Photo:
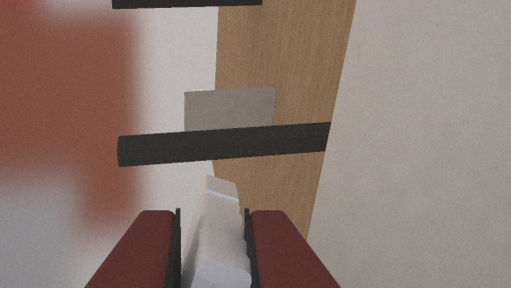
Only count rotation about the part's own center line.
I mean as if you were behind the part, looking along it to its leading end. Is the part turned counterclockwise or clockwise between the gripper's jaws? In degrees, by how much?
18° clockwise
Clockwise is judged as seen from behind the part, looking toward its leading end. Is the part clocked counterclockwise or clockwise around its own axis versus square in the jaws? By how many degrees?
18° clockwise
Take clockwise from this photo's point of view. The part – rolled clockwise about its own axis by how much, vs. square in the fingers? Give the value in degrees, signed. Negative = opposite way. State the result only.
18
